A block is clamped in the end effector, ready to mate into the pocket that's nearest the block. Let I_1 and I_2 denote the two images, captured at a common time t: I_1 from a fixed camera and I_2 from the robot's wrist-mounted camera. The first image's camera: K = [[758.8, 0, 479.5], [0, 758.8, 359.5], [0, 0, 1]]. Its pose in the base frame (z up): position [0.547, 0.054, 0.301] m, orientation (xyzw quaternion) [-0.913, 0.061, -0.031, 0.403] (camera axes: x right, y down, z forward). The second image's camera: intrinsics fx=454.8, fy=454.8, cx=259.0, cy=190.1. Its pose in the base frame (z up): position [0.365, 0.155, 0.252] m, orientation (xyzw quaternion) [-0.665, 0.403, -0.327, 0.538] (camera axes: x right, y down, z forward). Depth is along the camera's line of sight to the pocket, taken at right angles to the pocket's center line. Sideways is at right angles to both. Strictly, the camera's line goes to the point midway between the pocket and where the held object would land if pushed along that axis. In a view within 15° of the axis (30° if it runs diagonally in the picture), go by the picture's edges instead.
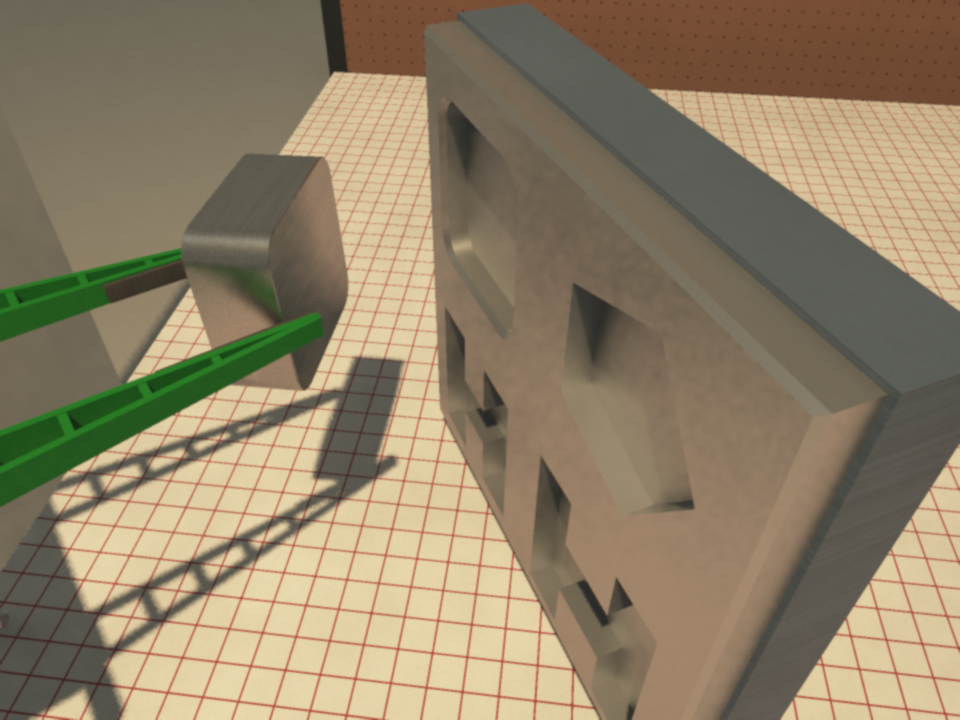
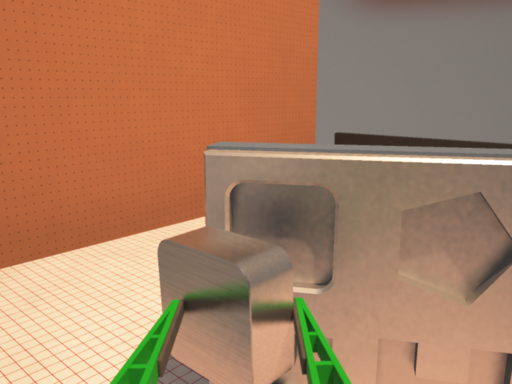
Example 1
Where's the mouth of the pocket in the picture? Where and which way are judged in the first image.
(474, 219)
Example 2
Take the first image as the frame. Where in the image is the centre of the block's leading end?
(315, 273)
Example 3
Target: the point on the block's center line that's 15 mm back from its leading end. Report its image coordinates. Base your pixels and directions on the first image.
(267, 270)
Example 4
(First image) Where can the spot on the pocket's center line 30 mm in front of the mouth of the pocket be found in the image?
(379, 240)
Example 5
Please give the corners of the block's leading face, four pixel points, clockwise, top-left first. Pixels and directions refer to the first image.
(326, 146), (351, 293), (303, 403), (264, 246)
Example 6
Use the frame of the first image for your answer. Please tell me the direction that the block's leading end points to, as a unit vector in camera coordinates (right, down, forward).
[0.99, 0.07, -0.12]
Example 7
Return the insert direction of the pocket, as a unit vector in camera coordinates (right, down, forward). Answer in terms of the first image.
[0.92, -0.25, 0.29]
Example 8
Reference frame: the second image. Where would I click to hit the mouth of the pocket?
(279, 237)
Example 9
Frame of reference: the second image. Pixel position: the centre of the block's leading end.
(244, 295)
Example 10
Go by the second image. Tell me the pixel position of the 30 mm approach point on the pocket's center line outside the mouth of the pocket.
(268, 256)
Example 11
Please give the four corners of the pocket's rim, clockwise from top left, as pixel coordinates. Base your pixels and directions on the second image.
(227, 182), (335, 187), (331, 292), (229, 282)
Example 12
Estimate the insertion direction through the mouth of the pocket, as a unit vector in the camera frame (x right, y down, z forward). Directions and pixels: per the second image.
[0.22, -0.20, 0.95]
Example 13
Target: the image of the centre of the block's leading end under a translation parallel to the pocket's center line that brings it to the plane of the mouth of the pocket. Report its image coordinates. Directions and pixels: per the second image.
(267, 256)
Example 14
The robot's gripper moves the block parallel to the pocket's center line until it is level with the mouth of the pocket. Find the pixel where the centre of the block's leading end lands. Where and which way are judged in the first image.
(466, 239)
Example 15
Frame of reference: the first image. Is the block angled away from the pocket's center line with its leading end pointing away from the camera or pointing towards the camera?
Towards
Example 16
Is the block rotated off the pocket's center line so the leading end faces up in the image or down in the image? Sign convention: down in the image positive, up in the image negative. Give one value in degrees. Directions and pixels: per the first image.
15
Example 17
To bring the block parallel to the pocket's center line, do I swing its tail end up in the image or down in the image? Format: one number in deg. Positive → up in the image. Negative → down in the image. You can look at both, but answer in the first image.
-15
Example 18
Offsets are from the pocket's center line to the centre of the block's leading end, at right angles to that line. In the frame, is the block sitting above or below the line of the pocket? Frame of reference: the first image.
Below
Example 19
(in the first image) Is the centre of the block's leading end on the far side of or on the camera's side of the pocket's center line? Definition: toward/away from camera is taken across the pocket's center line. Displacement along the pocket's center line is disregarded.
Far side
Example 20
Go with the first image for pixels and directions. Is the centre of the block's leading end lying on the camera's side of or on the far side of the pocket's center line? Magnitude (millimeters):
11.9 mm to the far side
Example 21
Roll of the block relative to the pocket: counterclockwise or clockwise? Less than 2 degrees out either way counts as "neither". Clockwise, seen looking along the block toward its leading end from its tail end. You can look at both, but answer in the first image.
neither
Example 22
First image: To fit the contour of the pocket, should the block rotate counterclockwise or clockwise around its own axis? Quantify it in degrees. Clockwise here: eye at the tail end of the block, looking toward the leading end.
1 degree clockwise
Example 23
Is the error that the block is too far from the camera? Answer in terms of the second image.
Yes
